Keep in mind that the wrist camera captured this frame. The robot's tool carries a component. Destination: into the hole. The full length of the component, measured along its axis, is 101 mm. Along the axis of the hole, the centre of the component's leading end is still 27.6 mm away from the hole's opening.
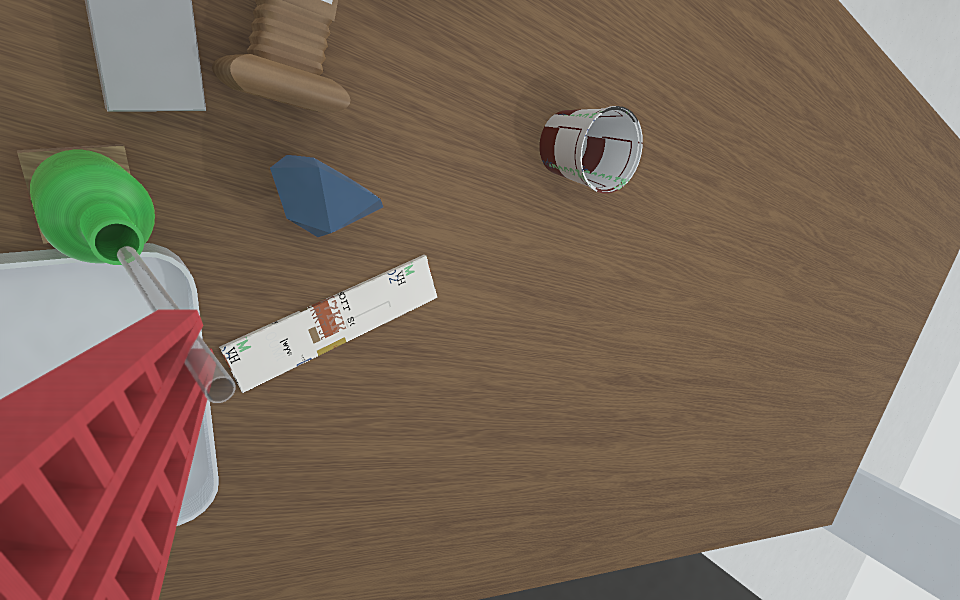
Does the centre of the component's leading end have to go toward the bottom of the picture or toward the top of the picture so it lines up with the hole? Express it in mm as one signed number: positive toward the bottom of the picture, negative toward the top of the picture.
2.7
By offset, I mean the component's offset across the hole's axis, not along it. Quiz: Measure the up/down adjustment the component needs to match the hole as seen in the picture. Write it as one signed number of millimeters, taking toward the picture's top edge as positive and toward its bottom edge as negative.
-2.7 mm
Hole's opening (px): (117, 242)
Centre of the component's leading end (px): (127, 254)
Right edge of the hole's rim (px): (139, 239)
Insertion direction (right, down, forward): [-0.61, -0.30, 0.73]
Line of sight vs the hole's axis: 15 degrees
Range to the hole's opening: 23.9 cm
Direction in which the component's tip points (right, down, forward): [-0.61, -0.30, 0.73]
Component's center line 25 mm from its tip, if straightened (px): (142, 276)
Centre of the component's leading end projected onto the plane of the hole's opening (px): (113, 235)
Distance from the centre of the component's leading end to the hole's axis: 2.8 mm
